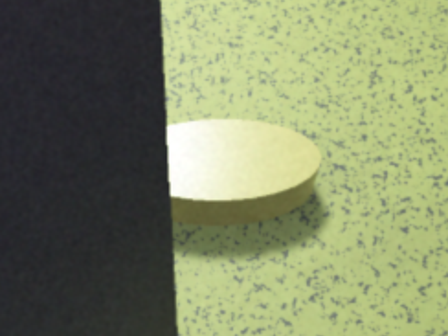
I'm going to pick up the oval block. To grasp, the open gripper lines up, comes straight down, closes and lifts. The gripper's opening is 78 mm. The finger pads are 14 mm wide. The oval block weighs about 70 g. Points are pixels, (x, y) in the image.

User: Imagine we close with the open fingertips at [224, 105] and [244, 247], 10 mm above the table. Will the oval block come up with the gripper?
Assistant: Yes
